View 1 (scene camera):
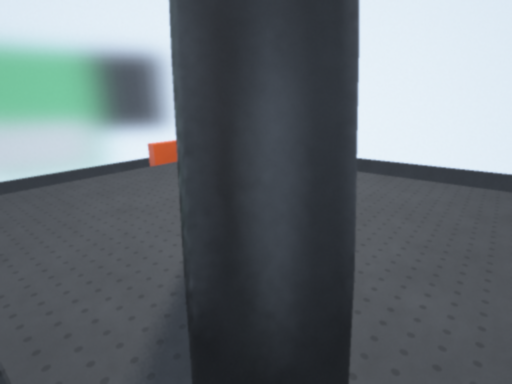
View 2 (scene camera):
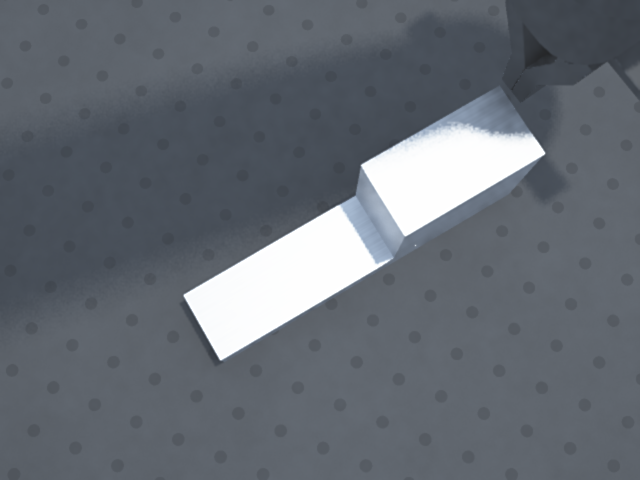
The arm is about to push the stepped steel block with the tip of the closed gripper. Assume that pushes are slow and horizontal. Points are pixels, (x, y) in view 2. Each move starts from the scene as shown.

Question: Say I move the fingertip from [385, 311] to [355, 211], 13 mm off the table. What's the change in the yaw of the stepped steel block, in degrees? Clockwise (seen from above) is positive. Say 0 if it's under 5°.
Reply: 29

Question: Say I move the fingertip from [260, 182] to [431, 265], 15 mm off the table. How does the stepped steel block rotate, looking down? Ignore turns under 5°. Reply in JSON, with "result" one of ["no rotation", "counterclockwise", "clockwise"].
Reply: {"result": "counterclockwise"}

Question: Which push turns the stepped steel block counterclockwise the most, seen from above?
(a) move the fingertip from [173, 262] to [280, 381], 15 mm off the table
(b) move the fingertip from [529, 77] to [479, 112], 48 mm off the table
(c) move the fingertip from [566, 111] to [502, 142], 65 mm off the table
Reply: (a)

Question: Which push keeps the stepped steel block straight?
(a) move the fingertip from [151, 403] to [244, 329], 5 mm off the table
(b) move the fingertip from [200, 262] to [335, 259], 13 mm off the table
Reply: (a)

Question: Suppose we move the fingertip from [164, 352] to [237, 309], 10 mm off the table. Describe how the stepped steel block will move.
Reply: It slides along with almost no turn.

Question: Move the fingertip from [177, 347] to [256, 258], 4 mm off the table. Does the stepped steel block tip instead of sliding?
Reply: No

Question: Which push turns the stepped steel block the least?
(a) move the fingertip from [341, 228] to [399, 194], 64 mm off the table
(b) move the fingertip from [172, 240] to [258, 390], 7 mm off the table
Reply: (a)
